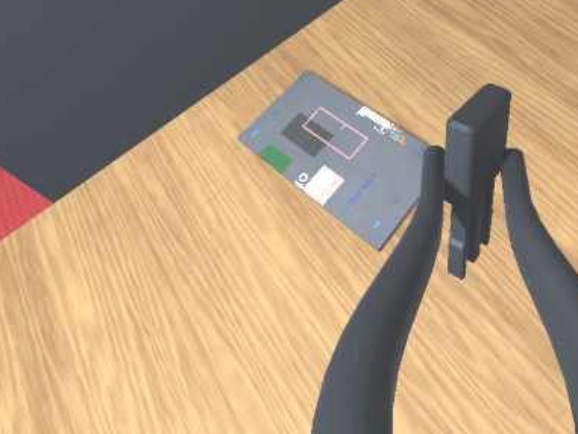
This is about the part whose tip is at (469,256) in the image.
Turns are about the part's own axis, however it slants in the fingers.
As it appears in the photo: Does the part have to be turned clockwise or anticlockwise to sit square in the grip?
Anticlockwise
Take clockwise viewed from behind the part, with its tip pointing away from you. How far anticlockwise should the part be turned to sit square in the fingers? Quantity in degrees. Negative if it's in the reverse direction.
31
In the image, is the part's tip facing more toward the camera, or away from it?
Away
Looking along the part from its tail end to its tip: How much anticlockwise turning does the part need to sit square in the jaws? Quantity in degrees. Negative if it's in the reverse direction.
31
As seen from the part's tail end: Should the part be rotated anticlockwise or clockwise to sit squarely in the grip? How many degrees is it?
Anticlockwise, 31 degrees
